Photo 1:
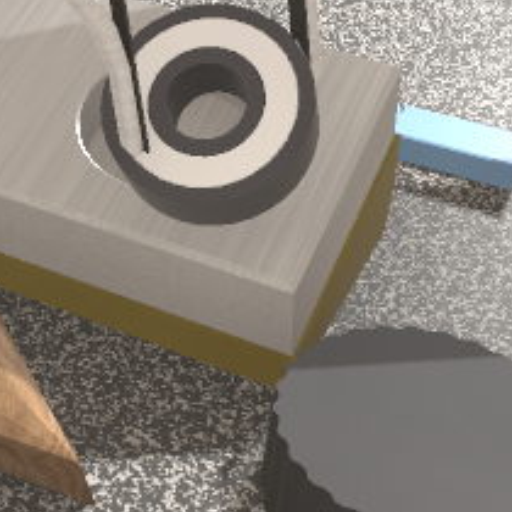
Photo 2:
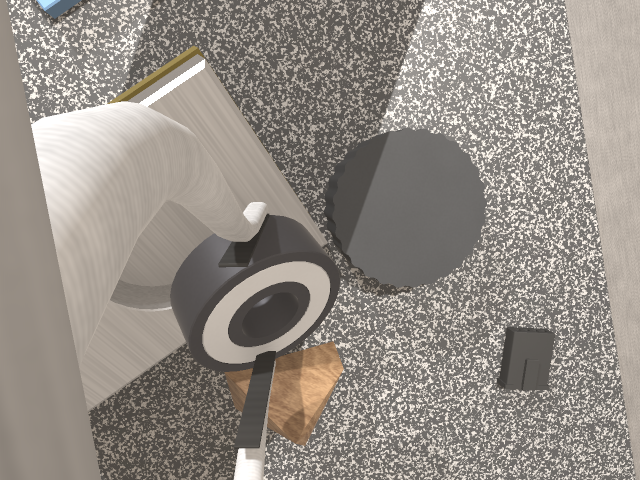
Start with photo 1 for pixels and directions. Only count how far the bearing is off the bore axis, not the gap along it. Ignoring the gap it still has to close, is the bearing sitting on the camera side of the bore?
Yes
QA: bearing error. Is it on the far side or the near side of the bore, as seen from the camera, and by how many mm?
Near side, 21.9 mm
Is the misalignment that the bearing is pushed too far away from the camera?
No
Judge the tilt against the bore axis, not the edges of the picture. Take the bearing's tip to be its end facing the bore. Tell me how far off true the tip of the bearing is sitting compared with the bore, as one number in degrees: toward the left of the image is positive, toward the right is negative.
-7°
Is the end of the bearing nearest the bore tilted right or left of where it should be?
right
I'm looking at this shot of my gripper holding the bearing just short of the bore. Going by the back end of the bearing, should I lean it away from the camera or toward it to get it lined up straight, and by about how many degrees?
Away from the camera, 20°
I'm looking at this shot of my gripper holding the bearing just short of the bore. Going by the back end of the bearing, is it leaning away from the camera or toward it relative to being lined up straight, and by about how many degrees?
Toward the camera, 20°
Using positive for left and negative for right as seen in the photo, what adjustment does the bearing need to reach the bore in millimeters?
+9.4 mm
